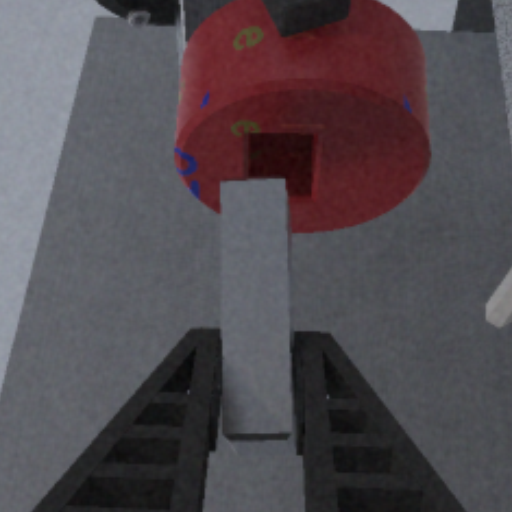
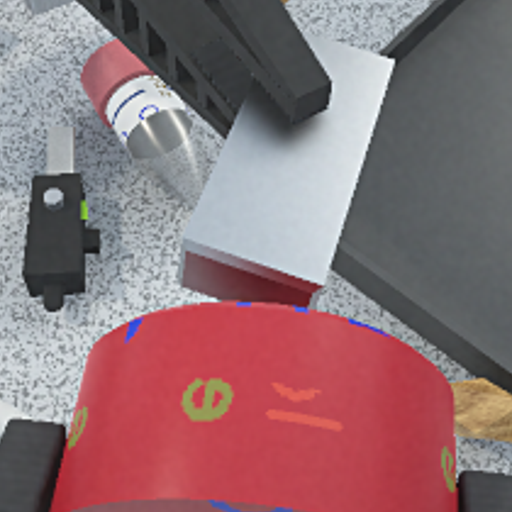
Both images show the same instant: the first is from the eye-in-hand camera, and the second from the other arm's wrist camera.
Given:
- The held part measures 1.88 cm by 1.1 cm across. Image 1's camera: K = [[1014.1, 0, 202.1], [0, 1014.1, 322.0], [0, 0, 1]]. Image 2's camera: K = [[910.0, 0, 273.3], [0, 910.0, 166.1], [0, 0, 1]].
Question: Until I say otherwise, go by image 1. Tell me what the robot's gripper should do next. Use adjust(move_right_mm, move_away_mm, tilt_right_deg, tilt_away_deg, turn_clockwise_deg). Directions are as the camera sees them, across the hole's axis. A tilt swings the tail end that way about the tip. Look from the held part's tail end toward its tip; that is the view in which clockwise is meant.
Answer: adjust(4.2, 5.0, -3, -11, 5)
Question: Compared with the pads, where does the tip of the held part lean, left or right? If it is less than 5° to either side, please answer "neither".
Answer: neither
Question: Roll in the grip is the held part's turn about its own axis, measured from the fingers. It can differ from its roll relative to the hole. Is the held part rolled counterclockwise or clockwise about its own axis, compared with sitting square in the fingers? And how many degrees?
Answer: counterclockwise, 5°
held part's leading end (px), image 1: [257, 196]
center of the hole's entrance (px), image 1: [281, 169]
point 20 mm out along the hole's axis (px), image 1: [279, 262]
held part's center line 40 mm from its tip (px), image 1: [261, 418]
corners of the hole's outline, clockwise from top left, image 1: [248, 135], [318, 136], [311, 201], [247, 199]
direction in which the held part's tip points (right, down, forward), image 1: [0.00, -0.96, 0.27]
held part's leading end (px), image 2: [244, 290]
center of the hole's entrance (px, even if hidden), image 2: [274, 375]
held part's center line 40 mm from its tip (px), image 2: [323, 83]
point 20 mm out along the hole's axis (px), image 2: [288, 242]
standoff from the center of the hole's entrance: 9.3 mm
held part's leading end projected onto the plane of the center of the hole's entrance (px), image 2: [235, 356]
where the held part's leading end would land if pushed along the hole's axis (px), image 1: [258, 153]
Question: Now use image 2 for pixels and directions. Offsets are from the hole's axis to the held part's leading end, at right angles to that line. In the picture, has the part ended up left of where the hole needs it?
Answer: Yes
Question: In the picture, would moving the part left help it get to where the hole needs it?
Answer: No
